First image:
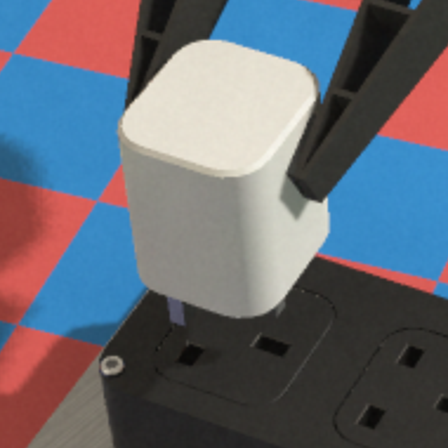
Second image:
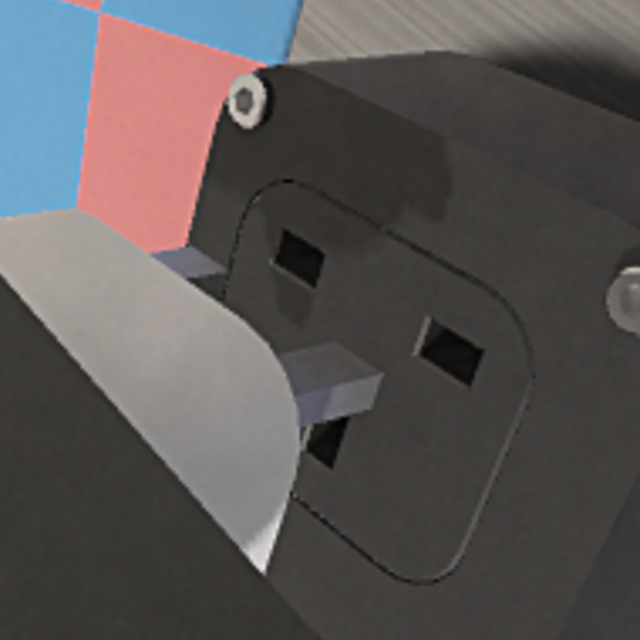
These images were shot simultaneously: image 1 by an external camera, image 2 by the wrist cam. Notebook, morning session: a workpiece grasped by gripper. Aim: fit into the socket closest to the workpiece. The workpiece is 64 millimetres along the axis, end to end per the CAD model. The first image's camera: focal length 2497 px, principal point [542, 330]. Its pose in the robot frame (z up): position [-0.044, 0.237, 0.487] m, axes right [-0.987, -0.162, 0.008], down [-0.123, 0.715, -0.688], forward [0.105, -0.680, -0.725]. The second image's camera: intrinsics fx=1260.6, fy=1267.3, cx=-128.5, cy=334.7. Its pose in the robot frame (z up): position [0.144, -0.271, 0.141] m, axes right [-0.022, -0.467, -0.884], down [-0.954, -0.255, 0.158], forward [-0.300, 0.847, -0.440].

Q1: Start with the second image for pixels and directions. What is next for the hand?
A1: It's lined up and straight, so guide it straight in.
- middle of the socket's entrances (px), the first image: [244, 336]
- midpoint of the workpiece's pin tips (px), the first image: [240, 299]
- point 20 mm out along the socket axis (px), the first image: [238, 280]
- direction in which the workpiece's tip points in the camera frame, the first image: [-0.01, 0.69, 0.72]
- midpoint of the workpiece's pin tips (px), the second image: [255, 396]
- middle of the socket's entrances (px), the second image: [343, 376]
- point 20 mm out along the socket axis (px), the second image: [208, 409]
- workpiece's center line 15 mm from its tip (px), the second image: [147, 423]
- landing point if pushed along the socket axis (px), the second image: [343, 375]
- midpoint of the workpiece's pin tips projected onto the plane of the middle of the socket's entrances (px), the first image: [244, 336]
